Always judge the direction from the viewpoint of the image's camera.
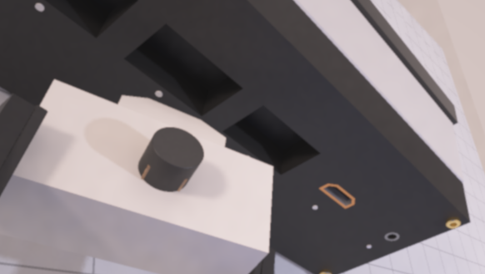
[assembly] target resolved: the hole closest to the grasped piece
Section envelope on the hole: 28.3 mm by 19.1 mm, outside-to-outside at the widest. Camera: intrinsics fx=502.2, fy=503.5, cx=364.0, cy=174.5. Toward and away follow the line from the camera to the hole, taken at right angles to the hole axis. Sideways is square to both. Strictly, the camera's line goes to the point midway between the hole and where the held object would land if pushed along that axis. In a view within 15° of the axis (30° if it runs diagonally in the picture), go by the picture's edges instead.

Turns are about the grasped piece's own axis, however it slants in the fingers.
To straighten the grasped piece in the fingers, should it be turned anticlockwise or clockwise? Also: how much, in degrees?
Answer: Clockwise, 17.9°

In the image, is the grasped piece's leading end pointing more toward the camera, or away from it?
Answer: Away
